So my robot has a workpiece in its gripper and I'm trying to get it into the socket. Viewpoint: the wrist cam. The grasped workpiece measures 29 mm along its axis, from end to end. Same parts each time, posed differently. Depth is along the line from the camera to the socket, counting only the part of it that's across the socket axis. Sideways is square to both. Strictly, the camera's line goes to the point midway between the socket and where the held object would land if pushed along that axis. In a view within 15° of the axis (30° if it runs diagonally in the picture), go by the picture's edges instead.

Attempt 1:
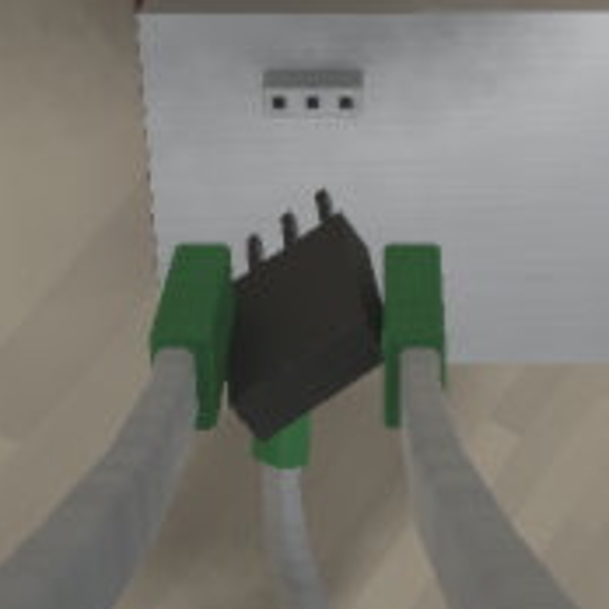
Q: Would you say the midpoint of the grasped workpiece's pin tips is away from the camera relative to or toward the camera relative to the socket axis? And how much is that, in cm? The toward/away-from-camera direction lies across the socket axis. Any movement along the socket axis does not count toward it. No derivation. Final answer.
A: Toward, 0.15 cm
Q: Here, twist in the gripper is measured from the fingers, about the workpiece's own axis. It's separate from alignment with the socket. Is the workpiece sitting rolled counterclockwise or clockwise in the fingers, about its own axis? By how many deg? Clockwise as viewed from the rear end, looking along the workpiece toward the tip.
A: Counterclockwise, 31.3°
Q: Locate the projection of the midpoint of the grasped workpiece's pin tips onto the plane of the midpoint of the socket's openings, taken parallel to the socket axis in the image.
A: [306, 93]
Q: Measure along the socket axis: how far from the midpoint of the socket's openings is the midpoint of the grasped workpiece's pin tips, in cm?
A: 2.98 cm

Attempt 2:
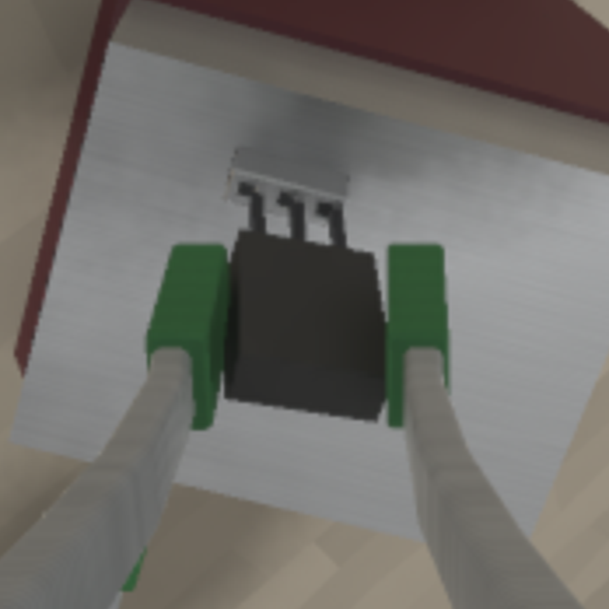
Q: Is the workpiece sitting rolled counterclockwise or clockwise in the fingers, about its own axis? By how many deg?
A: Clockwise, 18.5°
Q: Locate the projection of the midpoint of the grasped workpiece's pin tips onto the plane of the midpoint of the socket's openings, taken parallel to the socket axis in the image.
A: [296, 201]
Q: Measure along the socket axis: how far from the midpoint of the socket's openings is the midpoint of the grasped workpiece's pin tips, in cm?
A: 0.10 cm

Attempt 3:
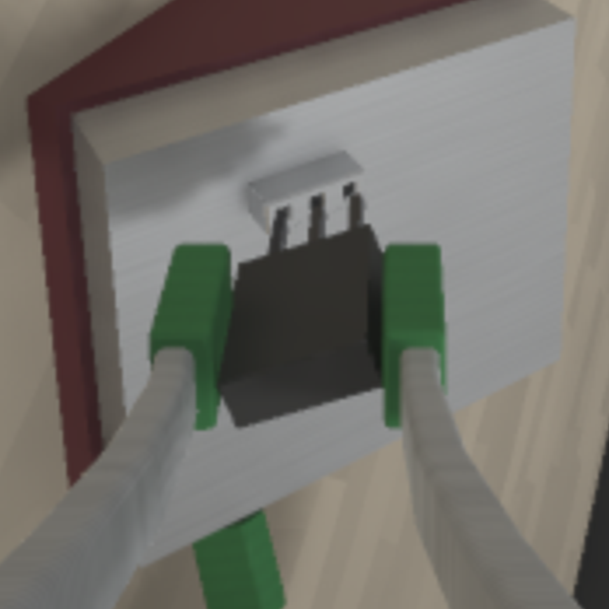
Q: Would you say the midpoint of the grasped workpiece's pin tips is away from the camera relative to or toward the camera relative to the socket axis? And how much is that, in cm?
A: Toward, 0.69 cm
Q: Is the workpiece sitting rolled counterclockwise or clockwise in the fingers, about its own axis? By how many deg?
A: Counterclockwise, 19.1°
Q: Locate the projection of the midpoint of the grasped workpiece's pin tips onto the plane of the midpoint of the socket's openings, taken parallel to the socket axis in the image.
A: [288, 176]
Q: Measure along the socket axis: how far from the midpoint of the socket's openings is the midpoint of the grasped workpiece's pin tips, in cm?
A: 0.86 cm

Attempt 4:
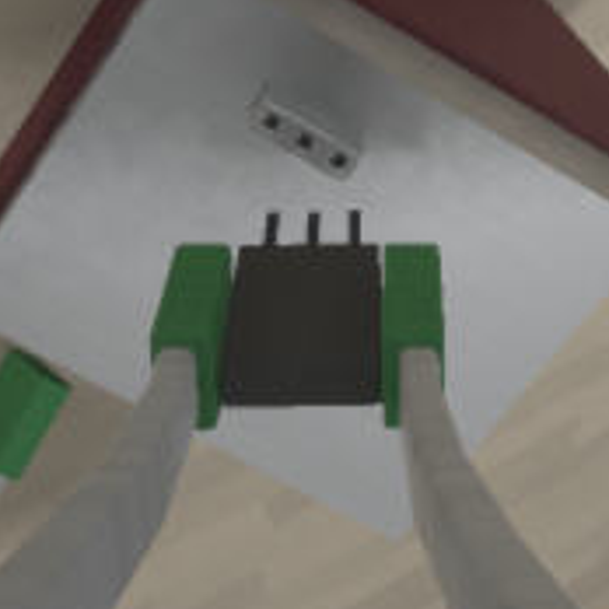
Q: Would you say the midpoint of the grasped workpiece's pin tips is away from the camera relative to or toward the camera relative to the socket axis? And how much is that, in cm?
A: Away, 0.64 cm
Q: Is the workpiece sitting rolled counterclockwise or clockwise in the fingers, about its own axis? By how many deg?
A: 0.0°
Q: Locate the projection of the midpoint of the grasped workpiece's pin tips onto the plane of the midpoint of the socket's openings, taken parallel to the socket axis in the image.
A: [317, 188]
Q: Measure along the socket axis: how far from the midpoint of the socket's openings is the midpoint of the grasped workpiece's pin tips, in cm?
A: 0.59 cm

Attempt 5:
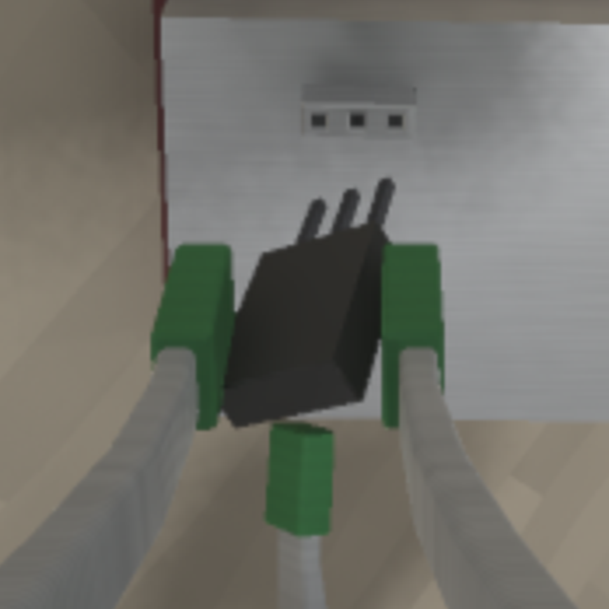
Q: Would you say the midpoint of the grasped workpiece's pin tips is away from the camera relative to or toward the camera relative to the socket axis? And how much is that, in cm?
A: Away, 0.35 cm
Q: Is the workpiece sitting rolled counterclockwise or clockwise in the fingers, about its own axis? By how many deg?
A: Counterclockwise, 30.1°
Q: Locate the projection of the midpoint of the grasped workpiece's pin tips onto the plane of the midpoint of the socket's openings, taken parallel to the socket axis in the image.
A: [355, 145]
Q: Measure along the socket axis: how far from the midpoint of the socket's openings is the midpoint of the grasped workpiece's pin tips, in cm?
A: 1.10 cm

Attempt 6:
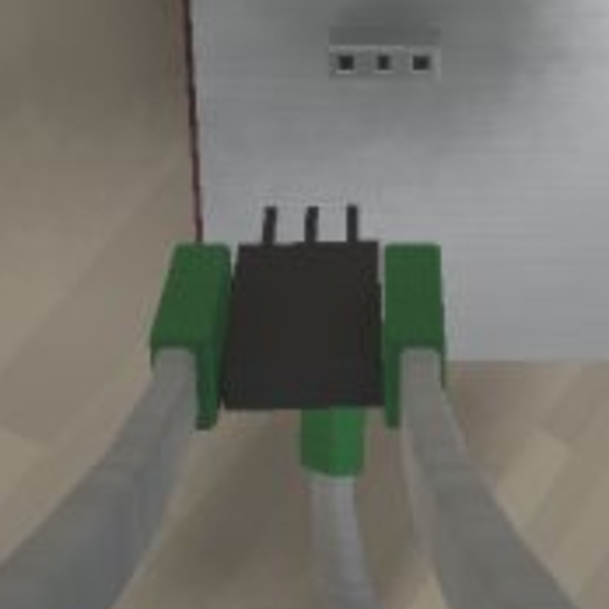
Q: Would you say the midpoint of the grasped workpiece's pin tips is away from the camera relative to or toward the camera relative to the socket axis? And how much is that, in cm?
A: Away, 1.27 cm
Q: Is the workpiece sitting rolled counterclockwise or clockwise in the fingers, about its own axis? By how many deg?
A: 0.0°
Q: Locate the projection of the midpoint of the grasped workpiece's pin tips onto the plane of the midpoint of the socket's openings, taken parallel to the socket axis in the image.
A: [320, 143]
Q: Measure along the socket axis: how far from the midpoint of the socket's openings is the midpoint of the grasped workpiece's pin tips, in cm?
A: 1.55 cm

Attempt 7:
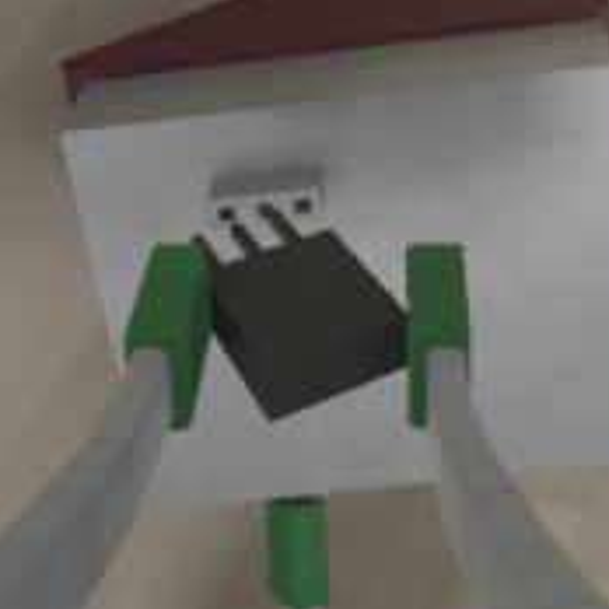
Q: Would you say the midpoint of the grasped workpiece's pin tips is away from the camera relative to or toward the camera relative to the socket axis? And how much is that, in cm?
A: Toward, 0.36 cm
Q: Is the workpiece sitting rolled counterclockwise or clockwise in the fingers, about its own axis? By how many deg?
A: Counterclockwise, 0.9°
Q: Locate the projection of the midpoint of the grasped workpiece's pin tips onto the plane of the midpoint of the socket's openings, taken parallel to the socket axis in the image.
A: [245, 183]
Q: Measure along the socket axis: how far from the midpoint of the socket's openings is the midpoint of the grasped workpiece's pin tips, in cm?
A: 0.95 cm

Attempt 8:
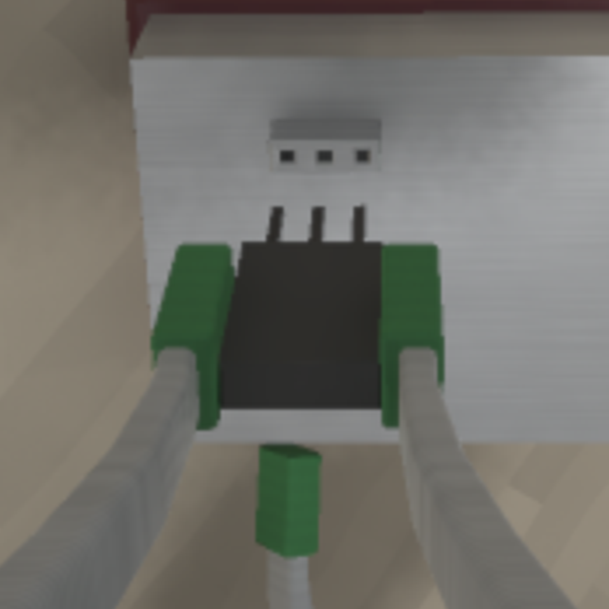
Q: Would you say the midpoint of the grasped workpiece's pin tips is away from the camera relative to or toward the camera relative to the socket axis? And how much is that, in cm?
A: 0.00 cm
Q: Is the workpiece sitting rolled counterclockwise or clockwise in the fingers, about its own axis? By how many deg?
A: 0.0°
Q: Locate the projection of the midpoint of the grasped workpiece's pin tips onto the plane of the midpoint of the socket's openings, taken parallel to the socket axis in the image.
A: [324, 158]
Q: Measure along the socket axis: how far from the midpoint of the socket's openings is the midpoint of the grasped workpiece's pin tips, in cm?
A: 1.18 cm
